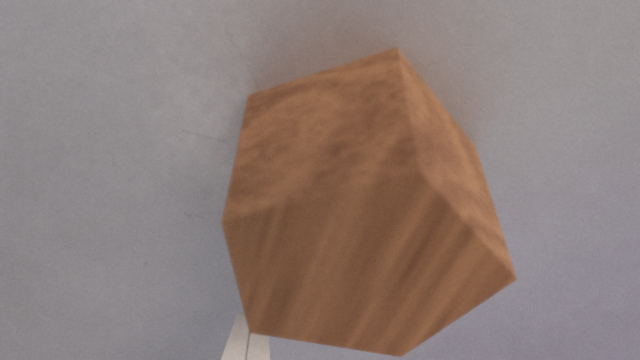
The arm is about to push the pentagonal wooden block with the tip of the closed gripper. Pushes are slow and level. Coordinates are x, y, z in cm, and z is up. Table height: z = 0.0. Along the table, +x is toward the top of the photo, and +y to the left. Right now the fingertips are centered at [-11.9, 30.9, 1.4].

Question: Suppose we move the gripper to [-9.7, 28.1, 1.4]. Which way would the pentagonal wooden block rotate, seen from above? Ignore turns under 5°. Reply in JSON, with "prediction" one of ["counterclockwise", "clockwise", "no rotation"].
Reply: {"prediction": "counterclockwise"}

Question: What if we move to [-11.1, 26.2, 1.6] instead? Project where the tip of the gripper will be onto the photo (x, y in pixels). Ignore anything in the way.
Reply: [483, 312]
